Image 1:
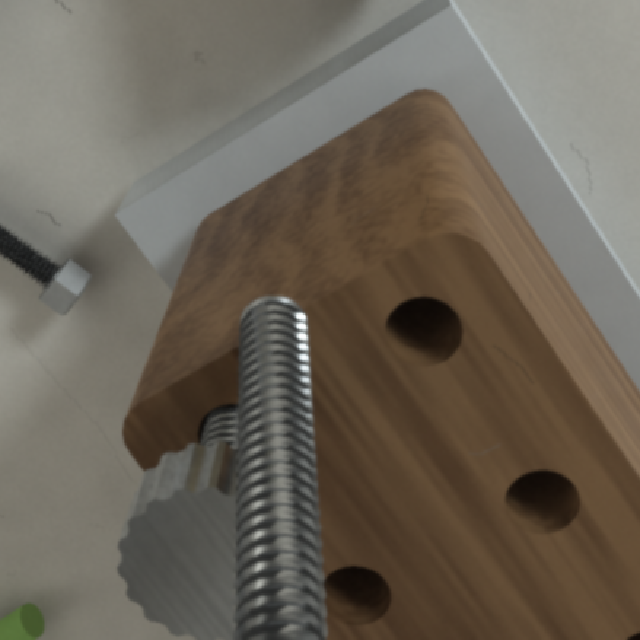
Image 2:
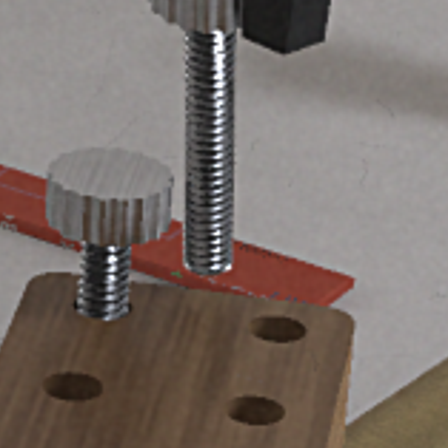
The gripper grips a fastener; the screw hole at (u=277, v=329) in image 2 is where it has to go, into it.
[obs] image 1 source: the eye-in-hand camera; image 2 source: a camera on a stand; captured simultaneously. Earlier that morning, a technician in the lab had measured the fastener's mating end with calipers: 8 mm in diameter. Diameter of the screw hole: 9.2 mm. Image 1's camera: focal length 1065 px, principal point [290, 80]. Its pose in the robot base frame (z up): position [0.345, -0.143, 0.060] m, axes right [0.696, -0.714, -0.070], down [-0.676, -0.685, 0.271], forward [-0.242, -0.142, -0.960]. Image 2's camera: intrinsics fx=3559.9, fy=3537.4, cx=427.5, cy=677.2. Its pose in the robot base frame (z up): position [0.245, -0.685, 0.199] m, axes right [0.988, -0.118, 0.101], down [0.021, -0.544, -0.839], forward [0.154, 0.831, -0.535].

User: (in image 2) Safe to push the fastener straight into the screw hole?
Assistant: Not yet. Tilt the fastener's tail end 2.6° to the right and 12.0° away from the viewer, pivoting on its tip. Move the fastener 12 mm to the right and 13 mm toward the viewer. Then guide it straight in.
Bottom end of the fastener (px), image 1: [273, 320]
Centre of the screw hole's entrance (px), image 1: [423, 332]
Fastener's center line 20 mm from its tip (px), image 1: [276, 453]
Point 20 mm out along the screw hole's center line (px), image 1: [433, 431]
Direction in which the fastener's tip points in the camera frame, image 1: [-0.03, -0.45, 0.89]
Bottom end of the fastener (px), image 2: [207, 262]
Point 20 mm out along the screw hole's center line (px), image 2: [287, 212]
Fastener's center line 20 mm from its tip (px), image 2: [209, 159]
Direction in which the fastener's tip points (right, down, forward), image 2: [-0.05, 0.71, 0.70]
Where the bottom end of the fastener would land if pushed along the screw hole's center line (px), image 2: [205, 284]
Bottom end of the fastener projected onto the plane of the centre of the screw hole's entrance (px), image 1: [276, 304]
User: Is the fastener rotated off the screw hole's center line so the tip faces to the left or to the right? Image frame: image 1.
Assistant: Left
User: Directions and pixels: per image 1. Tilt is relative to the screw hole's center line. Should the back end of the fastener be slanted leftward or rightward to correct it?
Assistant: It should be slanted leftward.
